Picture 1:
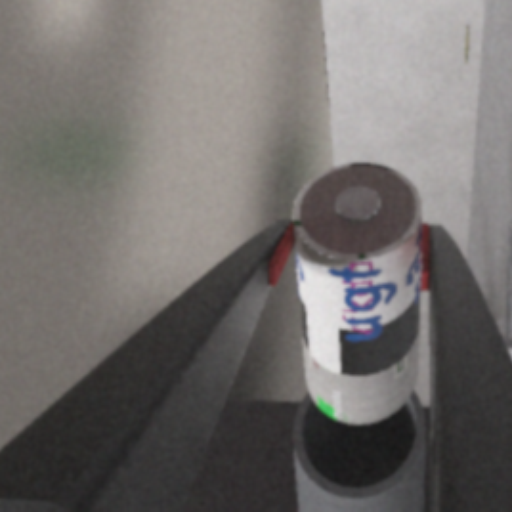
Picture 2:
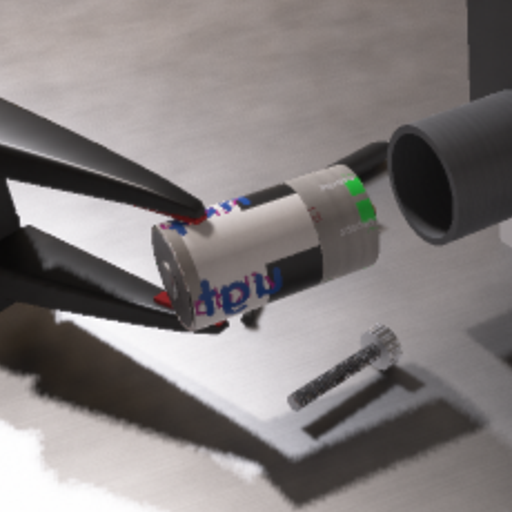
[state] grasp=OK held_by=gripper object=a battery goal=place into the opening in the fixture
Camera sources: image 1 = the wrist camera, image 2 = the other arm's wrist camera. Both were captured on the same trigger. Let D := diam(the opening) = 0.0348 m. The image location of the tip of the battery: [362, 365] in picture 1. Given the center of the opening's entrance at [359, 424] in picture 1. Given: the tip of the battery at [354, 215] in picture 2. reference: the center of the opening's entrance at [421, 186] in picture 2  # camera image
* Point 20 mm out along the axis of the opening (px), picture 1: [358, 378]
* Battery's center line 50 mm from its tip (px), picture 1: [359, 238]
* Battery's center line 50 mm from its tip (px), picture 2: [206, 267]
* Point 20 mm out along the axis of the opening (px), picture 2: [368, 206]
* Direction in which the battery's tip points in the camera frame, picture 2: [0.89, -0.34, 0.30]
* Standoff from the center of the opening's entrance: 25 mm
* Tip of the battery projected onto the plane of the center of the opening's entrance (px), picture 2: [421, 190]
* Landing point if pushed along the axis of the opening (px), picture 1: [364, 424]
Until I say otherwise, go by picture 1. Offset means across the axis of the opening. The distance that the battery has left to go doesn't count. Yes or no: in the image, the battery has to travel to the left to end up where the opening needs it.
Yes
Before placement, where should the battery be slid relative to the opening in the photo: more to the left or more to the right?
It should be slid more to the left.
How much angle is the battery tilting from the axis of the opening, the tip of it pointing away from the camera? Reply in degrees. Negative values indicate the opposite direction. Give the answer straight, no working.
3
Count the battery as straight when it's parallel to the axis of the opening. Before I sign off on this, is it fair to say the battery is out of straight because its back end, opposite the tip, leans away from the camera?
No
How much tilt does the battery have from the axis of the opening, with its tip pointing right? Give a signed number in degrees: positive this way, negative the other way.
0
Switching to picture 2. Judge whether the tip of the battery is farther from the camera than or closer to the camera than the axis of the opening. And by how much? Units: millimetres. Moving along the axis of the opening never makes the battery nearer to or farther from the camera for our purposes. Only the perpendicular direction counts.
0 mm
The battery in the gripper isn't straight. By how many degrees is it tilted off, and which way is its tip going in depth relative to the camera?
2°, tip toward the camera
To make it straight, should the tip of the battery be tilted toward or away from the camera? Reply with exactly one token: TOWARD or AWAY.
AWAY
